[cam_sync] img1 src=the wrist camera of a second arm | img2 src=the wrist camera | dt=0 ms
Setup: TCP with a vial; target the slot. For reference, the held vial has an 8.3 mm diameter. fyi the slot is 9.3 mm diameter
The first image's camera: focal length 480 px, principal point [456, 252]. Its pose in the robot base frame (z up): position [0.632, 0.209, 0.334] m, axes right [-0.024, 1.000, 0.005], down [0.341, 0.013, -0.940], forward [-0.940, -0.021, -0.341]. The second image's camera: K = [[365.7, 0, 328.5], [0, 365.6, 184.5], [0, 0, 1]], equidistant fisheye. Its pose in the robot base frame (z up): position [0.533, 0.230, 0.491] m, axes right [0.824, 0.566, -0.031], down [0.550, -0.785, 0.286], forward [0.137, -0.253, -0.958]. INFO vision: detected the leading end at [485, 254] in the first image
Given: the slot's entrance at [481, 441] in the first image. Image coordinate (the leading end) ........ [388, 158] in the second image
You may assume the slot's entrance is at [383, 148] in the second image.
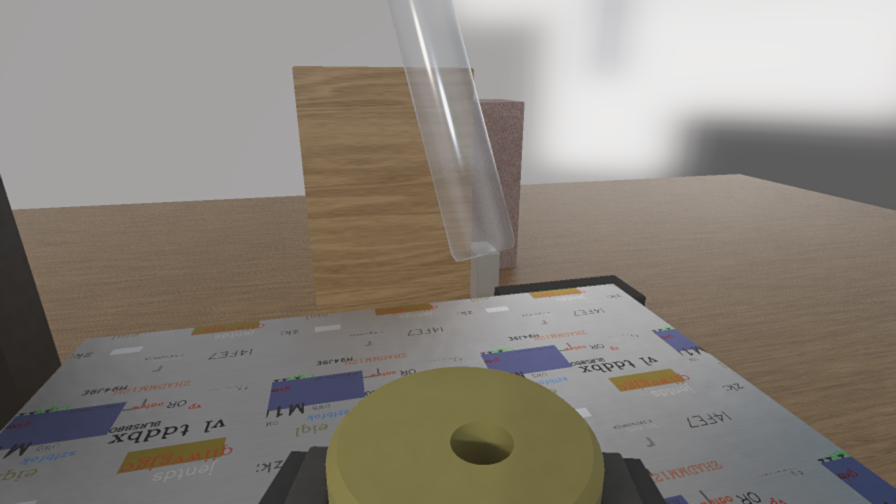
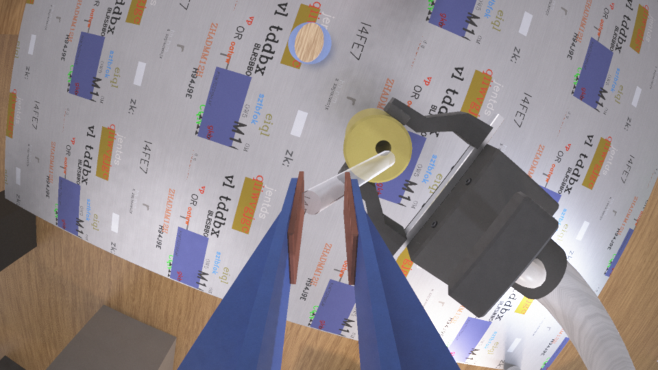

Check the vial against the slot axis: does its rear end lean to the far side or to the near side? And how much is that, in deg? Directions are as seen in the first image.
Far side, 20 degrees
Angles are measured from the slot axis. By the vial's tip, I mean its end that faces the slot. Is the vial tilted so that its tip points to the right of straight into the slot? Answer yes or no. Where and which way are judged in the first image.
yes
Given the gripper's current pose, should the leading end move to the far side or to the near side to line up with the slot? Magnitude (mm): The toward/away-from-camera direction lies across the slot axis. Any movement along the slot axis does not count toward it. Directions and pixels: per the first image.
Far side, 0.2 mm
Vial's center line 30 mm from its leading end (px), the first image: [427, 31]
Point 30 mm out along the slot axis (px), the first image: [486, 245]
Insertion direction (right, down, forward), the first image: [0.00, 0.95, 0.31]
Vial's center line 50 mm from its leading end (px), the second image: [343, 183]
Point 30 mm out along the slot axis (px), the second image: [388, 158]
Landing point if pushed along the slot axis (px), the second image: [383, 148]
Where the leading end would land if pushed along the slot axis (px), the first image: [480, 442]
